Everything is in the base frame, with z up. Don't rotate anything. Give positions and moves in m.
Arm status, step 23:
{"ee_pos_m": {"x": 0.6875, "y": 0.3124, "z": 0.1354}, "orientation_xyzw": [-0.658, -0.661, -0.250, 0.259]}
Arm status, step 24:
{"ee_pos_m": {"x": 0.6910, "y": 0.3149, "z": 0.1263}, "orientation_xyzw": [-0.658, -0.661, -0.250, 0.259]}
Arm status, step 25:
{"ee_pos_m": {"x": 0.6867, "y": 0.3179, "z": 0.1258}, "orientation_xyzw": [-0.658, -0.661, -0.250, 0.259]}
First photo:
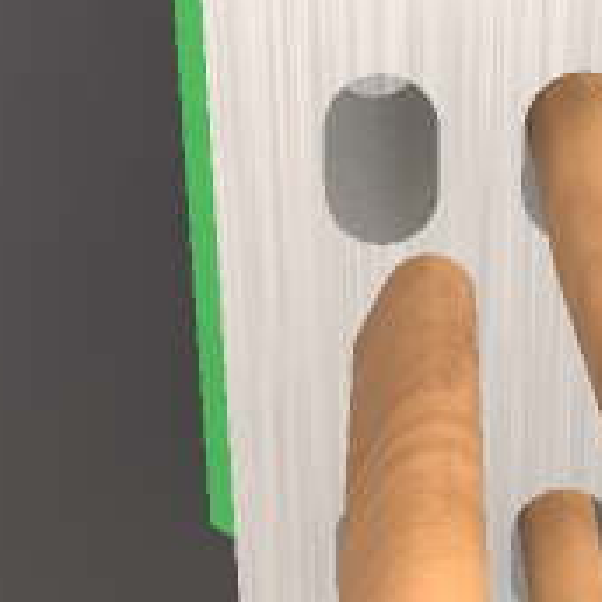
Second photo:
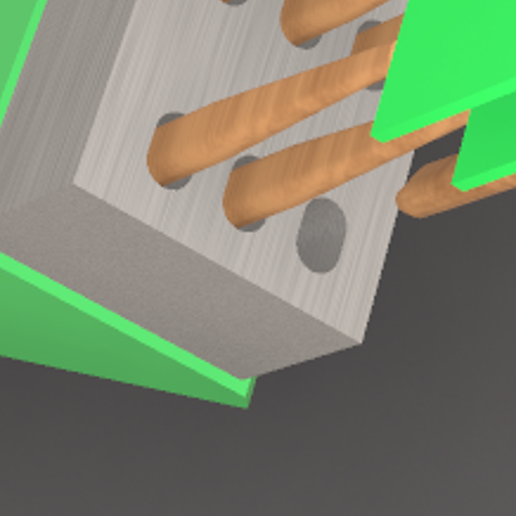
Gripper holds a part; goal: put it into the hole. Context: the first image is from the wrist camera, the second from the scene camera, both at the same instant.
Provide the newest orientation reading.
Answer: [-0.658, -0.661, -0.250, 0.259]
